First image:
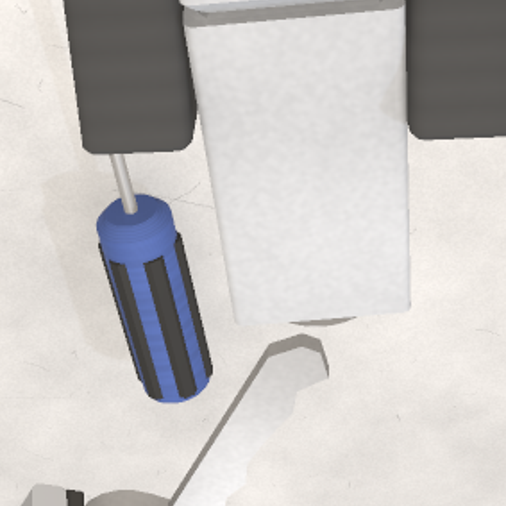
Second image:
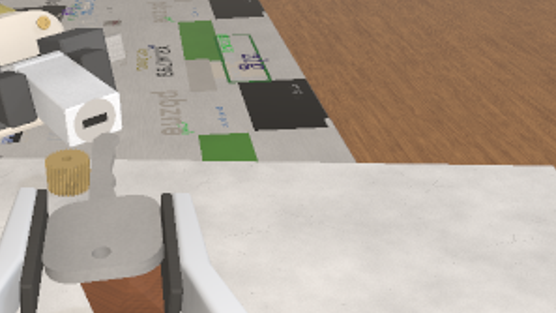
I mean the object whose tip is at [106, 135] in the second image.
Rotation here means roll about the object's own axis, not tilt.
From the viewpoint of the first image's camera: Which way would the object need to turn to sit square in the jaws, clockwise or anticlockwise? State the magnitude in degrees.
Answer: Anticlockwise, 11.3°
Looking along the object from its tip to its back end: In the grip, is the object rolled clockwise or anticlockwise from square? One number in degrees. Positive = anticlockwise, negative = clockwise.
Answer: -11.3
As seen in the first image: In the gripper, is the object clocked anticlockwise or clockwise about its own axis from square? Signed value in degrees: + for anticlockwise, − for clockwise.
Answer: -11.3
